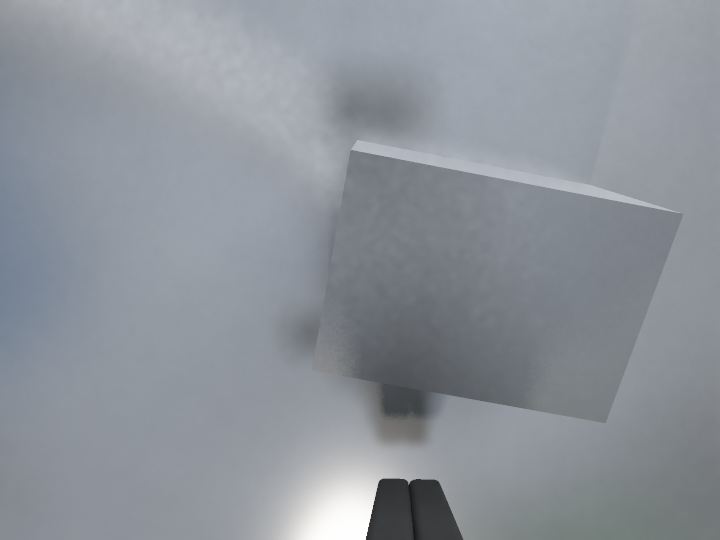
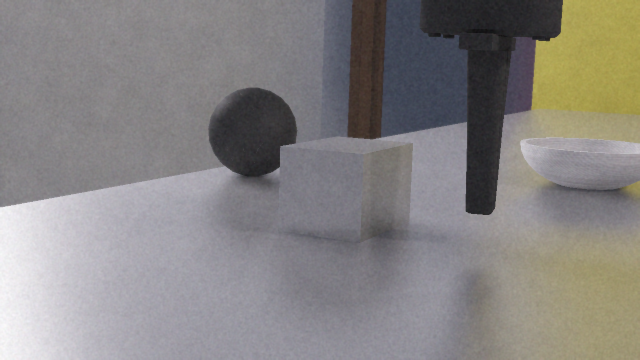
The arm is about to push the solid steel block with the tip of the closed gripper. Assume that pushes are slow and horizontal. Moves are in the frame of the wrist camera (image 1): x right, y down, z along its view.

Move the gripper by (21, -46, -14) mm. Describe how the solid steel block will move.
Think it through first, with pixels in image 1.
The push goes from (408, 494) to (512, 310).
In image 1, it goes mostly up.
The center of mass is at (468, 266). Projected to the push's height, it's at (463, 259).
The push's line passes right of the center of mass.
Pushing up, right of the center of mass, turns it counterclockwise.
Answer: It slides, and turns counterclockwise by about 20° (seen from above).
